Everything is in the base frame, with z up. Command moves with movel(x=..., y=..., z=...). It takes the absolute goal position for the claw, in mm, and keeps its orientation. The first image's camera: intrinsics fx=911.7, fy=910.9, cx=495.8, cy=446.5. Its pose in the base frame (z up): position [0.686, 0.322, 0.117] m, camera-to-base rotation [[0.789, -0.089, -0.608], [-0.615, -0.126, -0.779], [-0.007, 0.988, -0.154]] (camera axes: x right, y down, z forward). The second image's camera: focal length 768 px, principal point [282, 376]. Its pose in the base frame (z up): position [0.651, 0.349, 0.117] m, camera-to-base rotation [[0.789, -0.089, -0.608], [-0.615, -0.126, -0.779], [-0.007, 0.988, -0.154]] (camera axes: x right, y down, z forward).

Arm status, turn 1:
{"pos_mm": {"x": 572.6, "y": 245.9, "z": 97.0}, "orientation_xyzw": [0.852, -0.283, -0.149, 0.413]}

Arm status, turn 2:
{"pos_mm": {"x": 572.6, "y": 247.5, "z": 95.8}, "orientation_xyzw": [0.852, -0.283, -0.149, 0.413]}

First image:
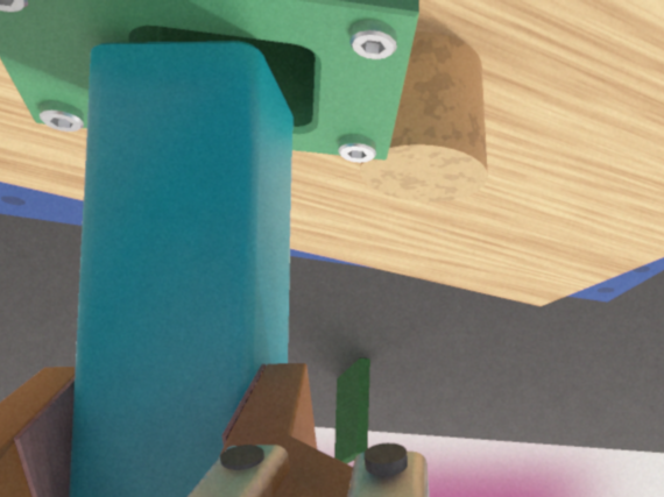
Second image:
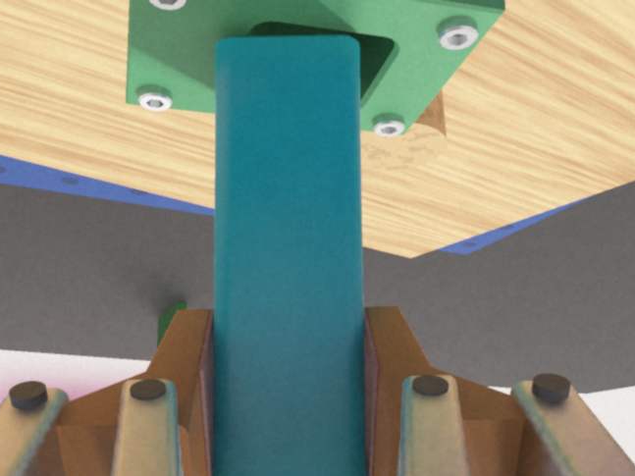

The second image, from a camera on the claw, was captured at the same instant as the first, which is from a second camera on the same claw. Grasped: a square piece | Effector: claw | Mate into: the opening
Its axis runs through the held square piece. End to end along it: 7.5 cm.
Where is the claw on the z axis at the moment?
95.8
